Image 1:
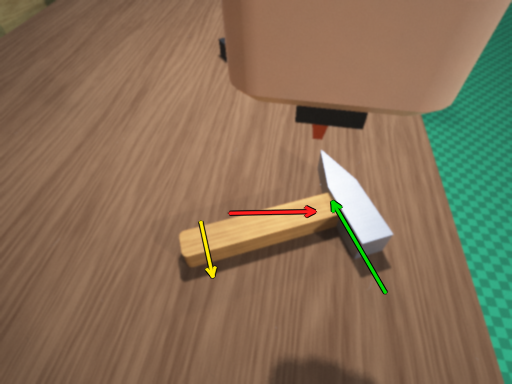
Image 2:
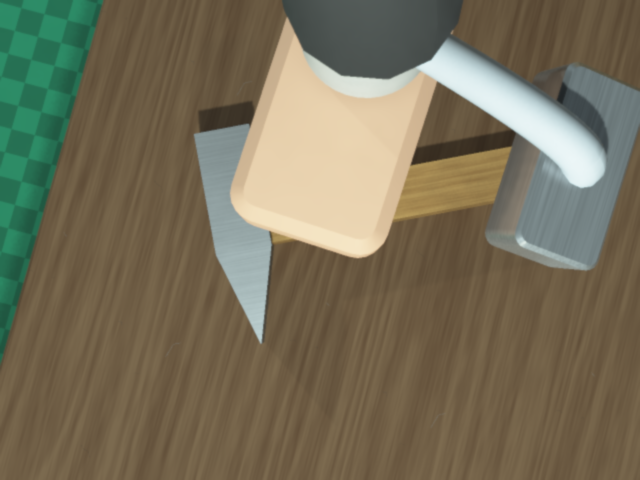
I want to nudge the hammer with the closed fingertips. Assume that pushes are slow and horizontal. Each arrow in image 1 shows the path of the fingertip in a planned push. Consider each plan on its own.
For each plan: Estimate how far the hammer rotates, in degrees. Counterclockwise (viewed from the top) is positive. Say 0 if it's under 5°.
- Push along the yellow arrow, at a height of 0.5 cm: 21
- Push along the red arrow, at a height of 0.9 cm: 24
